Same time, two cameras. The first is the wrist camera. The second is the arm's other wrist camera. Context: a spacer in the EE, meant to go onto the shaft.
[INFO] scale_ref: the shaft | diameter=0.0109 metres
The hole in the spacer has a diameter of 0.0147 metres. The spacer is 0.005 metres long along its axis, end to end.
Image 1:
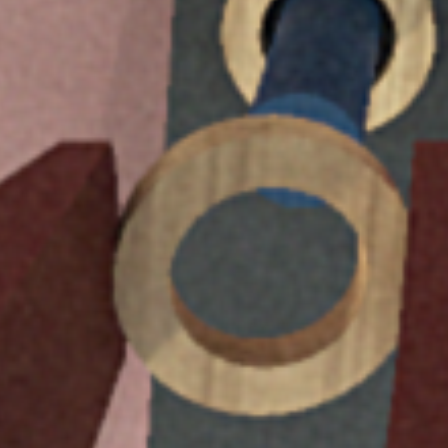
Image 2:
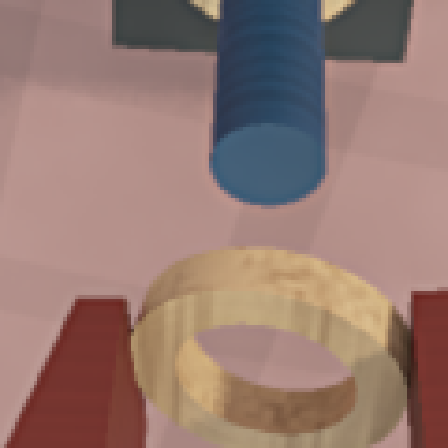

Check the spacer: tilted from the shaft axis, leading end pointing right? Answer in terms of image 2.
Yes
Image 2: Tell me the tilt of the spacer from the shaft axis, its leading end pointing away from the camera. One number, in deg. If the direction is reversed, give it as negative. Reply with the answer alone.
-1
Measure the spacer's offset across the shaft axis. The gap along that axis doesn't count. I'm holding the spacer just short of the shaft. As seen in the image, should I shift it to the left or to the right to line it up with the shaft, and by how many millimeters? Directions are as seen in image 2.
To the left, 0.9 mm
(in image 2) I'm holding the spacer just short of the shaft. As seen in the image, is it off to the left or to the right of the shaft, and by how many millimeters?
To the right, 0.9 mm
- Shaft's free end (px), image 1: [300, 151]
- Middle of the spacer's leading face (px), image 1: [264, 252]
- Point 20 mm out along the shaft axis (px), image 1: [277, 245]
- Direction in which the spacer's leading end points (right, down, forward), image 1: [-0.19, -0.32, 0.93]
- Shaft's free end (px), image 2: [268, 166]
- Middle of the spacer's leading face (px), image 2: [277, 336]
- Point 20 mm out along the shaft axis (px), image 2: [266, 332]
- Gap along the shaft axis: 20.7 mm
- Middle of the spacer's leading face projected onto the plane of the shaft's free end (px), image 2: [278, 164]
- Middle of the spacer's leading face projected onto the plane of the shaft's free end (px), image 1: [289, 154]
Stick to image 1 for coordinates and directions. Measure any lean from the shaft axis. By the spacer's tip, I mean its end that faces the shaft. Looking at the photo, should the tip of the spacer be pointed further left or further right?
It should be pointed further right.
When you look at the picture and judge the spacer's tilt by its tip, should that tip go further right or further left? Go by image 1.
The tip should go further right.
